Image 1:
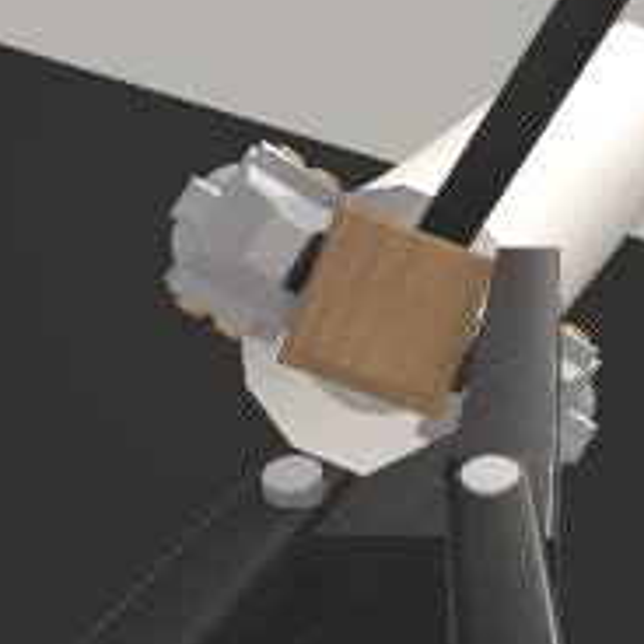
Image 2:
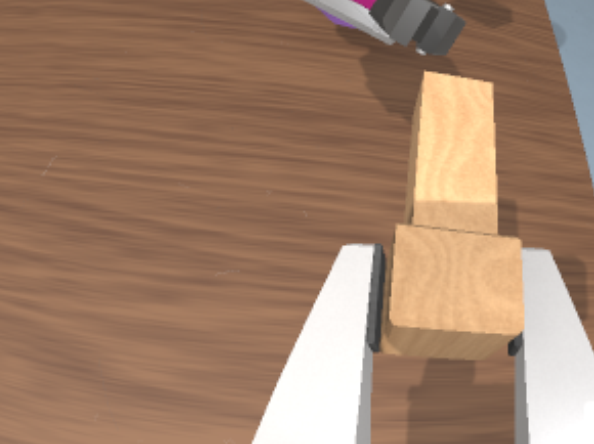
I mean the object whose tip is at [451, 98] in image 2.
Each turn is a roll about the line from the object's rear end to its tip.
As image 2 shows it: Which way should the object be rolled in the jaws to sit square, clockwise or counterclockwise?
counterclockwise

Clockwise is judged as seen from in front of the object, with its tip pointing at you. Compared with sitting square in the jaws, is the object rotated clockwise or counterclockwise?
counterclockwise
